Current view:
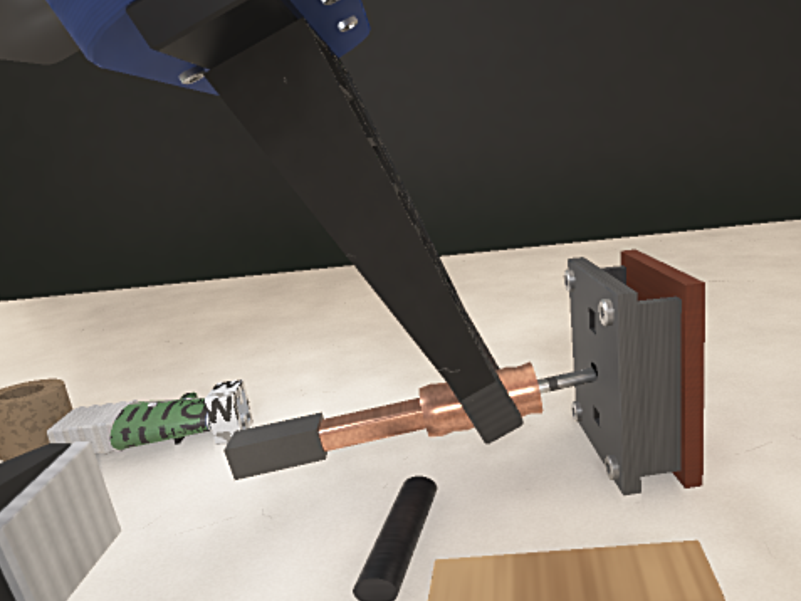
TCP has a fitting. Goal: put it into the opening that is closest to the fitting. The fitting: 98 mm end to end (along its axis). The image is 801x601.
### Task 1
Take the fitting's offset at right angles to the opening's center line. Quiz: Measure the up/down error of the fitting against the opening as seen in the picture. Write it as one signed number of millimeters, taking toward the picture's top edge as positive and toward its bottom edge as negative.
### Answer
-1 mm
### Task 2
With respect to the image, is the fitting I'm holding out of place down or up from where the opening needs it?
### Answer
down
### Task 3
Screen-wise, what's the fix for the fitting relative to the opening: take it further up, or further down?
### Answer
Take it further up on the screen.
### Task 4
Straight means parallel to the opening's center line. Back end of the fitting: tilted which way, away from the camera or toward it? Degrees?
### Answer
Away from the camera, 2.2°
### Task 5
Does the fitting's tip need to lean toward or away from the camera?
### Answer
It needs to lean away from the camera.
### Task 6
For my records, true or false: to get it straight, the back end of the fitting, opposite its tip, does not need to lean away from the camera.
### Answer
True
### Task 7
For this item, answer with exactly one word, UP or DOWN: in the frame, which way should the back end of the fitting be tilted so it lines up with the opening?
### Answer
UP
